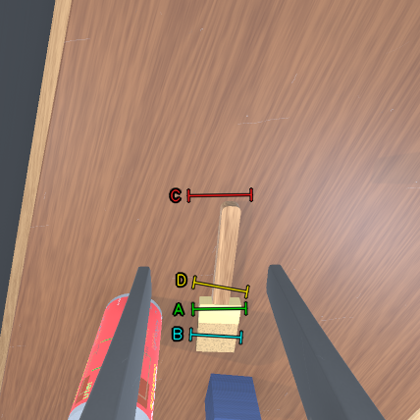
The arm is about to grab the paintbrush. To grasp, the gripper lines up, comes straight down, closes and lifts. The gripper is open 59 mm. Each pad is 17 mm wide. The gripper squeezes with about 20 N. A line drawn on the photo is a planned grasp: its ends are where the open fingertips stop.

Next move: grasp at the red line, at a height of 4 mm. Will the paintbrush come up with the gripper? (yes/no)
no
